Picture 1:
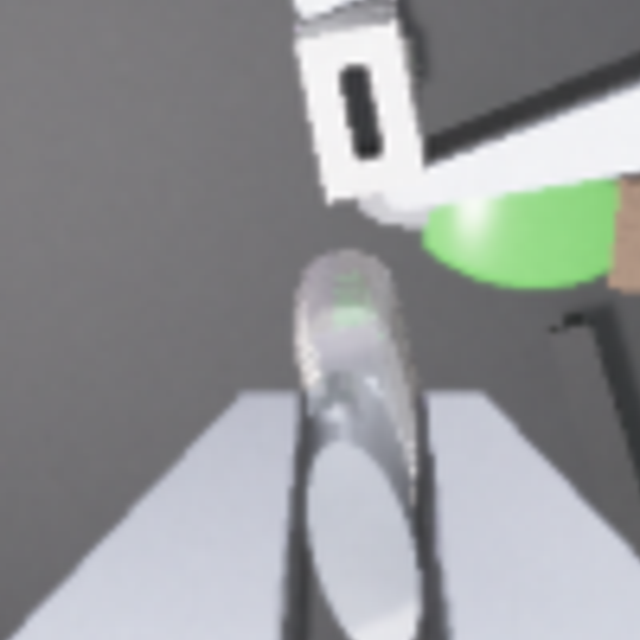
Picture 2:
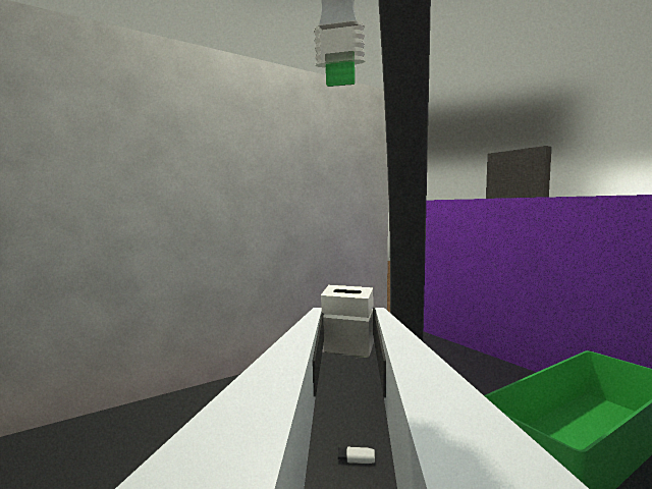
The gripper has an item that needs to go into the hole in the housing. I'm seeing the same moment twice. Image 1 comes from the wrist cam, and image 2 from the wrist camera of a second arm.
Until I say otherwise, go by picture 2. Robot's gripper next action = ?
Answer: Roll the item 3 deg clockwise, as seen from its rear end. Then push it straight in.
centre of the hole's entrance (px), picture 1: (361, 112)
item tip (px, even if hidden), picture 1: (362, 328)
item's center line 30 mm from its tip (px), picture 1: (363, 488)
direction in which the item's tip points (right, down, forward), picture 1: [0.07, -0.18, 0.98]
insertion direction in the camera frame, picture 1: [0.07, -0.18, 0.98]
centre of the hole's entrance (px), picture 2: (347, 291)
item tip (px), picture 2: (340, 85)
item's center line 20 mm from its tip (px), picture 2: (338, 13)
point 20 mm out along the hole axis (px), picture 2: (345, 238)
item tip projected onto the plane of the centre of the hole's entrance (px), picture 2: (347, 291)
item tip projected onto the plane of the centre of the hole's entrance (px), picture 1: (361, 111)
